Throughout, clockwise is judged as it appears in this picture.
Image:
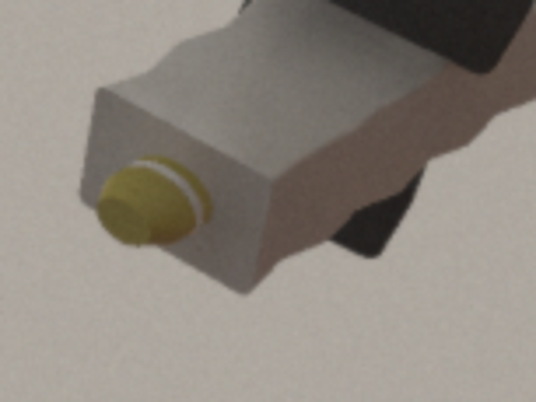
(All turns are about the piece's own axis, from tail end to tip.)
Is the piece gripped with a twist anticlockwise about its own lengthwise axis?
Yes
